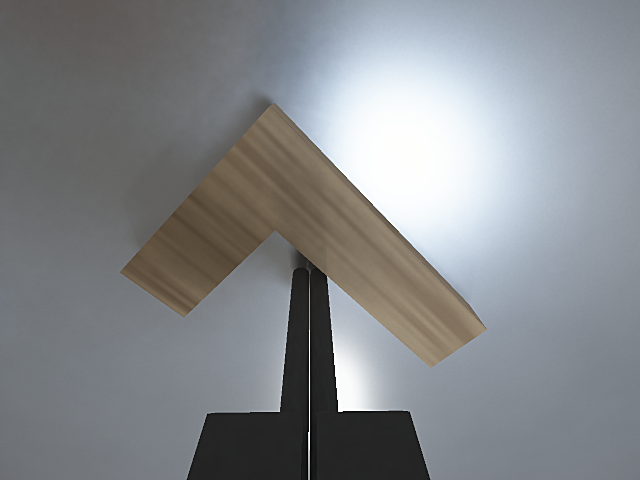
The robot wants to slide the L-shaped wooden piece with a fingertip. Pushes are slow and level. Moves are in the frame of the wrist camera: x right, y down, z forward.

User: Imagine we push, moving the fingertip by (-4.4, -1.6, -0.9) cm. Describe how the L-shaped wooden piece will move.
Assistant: It slides, and turns clockwise by about 15° (seen from above).
